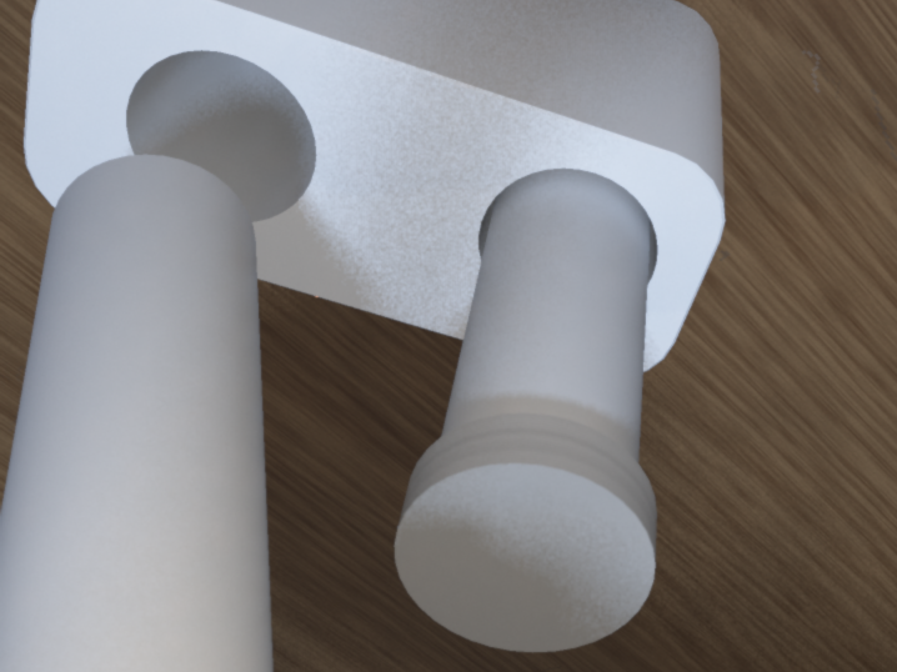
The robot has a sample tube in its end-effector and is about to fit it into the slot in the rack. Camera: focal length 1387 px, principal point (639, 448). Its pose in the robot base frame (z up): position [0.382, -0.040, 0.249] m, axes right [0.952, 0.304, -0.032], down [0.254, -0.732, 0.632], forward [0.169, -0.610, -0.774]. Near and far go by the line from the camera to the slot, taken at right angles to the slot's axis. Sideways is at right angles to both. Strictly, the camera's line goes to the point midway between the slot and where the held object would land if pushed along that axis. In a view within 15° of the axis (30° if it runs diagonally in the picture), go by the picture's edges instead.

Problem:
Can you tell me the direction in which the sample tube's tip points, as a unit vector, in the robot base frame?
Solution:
[-0.25, -0.06, -0.97]

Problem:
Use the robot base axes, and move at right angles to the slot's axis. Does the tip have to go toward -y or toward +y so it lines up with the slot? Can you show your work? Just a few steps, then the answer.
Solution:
Move to the right ≈ 1.1 mm, along [0.95, -0.31, 0.00]
Move further from the camera ≈ 0.7 mm, along [-0.31, -0.95, 0.00]
y: 1.1 × -0.31 + 0.7 × -0.95 = -1.0 mm
Final answer: -y

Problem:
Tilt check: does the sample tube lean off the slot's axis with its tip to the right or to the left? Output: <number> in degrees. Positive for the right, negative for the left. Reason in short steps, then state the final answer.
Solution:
Tip at (155, 238)
50 mm back along its center line: (140, 469)
If it were straight, that would be at (19, 470)
The difference has a component of 104.0 px to the right
At about 9.49 px/mm, that's 104.0 / 9.49 = 11.0 mm
Its rear end leans asin(11.0 / 50) = 13° that way, so its tip points to the left
Final answer: -13

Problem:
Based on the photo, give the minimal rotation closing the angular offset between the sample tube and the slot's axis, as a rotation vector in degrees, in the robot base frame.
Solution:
[4, -15, 0]

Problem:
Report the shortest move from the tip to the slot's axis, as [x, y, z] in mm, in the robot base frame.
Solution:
[0.8, -1.0, 0.0]
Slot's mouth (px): (221, 140)
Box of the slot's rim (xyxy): [126, 50, 316, 222]
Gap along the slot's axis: 32.1 mm
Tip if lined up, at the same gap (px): (160, 246)
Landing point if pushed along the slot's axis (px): (217, 133)
